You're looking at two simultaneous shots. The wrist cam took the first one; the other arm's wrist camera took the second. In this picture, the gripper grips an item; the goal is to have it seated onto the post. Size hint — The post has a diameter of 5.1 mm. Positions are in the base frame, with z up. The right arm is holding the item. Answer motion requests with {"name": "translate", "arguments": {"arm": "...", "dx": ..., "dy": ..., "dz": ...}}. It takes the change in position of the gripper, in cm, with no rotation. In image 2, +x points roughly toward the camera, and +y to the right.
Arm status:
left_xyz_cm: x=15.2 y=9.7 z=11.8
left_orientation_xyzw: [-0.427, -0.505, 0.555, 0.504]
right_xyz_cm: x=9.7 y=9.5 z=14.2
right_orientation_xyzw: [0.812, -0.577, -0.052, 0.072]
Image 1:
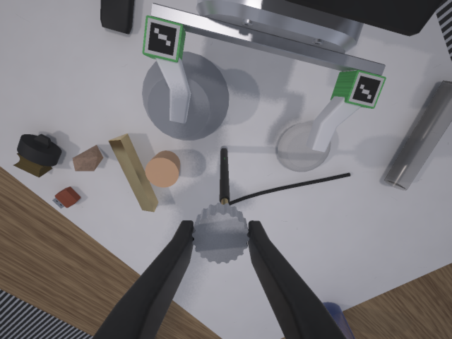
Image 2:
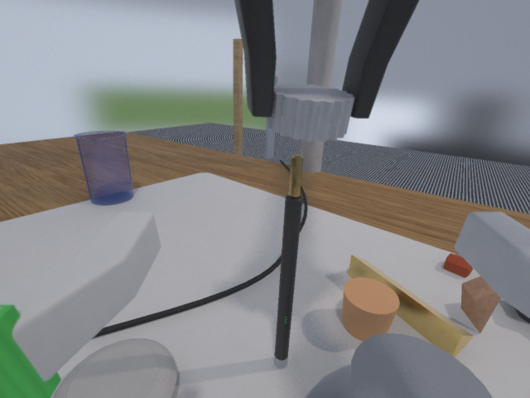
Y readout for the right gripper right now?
9.5 cm
